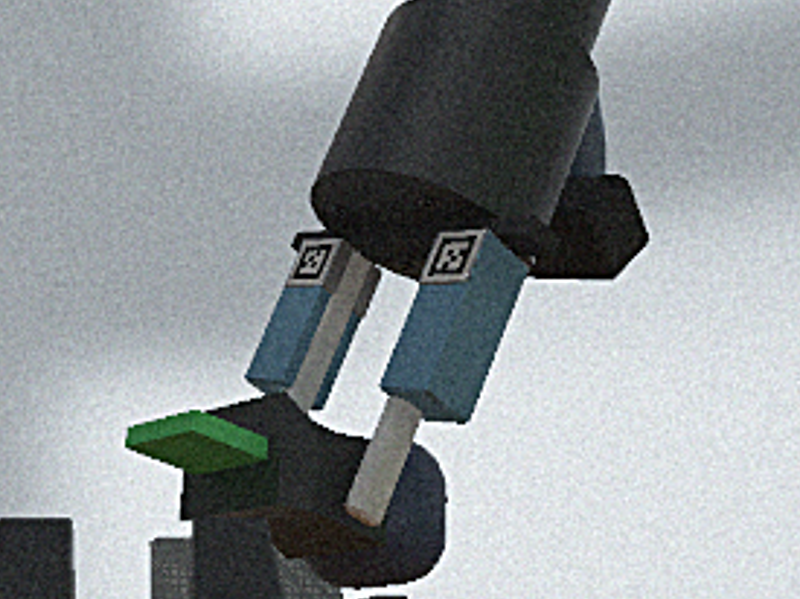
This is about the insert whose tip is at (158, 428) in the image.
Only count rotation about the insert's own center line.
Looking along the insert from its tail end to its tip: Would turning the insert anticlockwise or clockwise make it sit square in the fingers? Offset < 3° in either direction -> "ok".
Anticlockwise
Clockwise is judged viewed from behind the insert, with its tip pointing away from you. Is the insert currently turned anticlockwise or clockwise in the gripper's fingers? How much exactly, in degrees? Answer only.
16° clockwise
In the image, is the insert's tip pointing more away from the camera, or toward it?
Toward
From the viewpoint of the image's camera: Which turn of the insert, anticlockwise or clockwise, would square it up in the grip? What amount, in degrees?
16° clockwise
